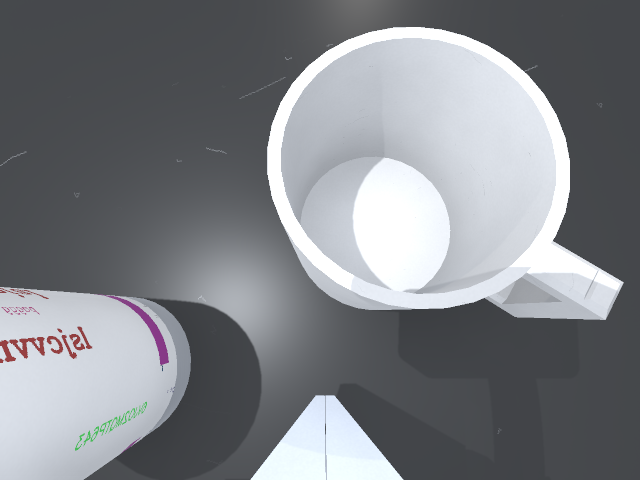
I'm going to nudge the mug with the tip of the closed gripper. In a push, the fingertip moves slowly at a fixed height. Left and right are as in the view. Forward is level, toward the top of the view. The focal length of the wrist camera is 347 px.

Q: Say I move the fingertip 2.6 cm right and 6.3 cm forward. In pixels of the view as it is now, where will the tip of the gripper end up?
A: (389, 231)

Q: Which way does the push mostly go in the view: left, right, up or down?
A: up

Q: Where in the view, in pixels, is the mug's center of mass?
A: (399, 216)

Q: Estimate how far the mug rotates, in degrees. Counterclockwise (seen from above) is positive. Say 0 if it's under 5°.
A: 0

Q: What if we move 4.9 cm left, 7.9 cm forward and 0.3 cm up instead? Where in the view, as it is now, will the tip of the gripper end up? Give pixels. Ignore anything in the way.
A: (201, 189)

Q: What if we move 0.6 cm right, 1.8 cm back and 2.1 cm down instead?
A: (339, 435)

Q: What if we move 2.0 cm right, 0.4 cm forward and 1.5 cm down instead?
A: (375, 383)

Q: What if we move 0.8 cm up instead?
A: (325, 409)

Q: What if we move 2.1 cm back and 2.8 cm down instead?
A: (325, 438)

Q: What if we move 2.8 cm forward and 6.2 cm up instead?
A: (325, 331)

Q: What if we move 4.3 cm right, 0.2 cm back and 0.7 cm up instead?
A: (452, 414)
